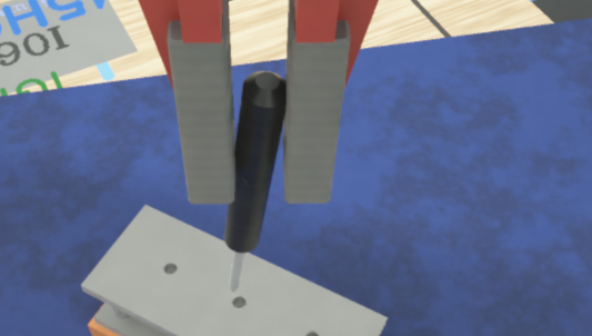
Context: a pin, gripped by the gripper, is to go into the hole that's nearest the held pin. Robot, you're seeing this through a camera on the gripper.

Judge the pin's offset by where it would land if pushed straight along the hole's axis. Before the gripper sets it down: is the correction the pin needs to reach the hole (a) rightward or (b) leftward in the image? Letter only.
a
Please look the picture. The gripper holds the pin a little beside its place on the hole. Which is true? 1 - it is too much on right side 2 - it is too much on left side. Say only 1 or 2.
2
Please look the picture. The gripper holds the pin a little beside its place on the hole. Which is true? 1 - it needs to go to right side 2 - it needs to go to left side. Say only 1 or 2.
1
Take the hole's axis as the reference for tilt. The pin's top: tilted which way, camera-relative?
Toward the camera.
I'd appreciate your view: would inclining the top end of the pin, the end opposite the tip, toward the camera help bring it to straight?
No
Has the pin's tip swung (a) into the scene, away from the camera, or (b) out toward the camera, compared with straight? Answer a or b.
a
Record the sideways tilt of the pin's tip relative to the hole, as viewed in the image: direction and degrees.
Left, 6°
